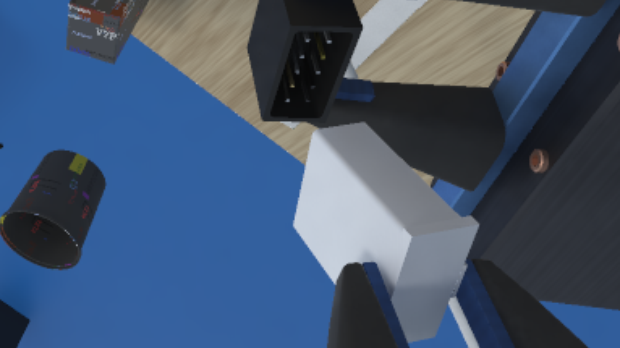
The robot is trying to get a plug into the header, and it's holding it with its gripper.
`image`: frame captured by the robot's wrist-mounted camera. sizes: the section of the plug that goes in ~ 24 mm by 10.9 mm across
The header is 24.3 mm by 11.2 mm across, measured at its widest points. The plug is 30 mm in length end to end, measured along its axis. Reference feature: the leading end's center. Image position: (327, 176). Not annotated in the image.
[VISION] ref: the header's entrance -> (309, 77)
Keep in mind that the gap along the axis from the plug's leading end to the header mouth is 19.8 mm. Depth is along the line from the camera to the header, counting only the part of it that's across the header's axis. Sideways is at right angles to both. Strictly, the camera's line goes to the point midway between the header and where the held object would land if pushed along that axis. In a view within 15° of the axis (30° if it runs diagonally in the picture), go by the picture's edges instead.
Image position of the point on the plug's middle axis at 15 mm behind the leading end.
(371, 228)
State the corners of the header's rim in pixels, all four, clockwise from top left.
(295, 30), (354, 32), (321, 118), (268, 117)
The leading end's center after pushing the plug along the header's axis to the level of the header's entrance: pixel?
(307, 101)
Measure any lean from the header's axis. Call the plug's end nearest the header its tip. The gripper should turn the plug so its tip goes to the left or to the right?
So the tip goes to the right.
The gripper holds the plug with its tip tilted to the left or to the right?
The tip is tilted to the left.
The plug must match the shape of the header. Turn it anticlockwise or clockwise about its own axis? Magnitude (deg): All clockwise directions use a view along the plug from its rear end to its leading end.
0°
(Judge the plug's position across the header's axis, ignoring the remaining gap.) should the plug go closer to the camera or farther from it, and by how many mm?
closer to the camera, 7 mm
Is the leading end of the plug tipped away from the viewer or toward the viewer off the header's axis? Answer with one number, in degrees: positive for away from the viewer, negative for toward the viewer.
+7
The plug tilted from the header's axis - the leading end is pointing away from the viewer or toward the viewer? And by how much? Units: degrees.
7° away
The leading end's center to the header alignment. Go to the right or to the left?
Right
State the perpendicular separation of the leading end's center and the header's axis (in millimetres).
7
